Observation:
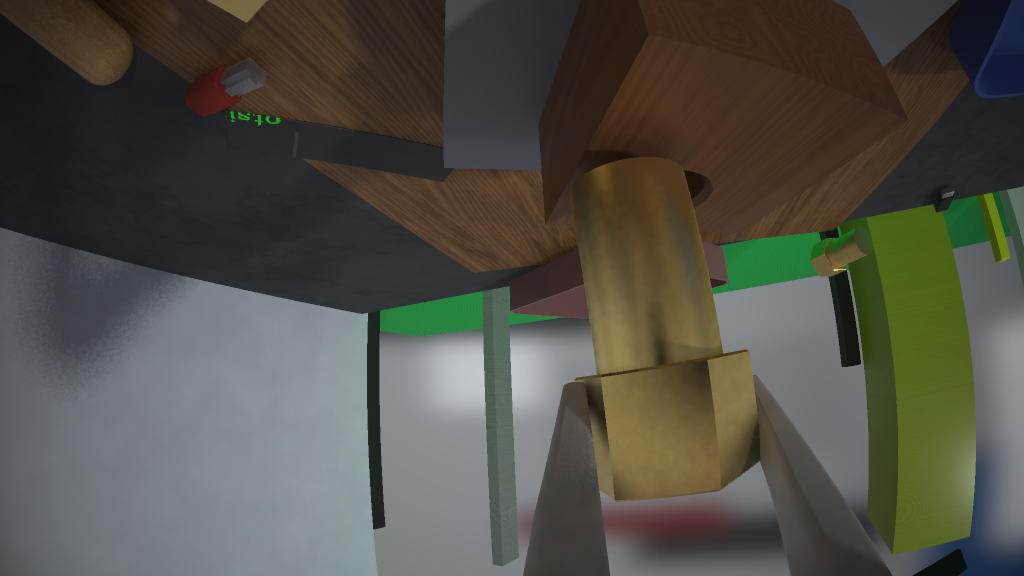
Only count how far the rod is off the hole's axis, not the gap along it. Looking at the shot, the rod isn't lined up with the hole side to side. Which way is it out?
Left
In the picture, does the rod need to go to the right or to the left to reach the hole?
It needs to go to the right.
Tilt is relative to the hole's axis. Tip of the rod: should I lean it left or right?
Right.
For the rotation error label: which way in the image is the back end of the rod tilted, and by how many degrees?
Right, 4°
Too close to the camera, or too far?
Too close.
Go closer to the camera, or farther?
Farther.
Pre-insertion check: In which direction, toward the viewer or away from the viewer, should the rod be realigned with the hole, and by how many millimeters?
Away from the viewer, 21.9 mm
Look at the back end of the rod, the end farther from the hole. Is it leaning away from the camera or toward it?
Away
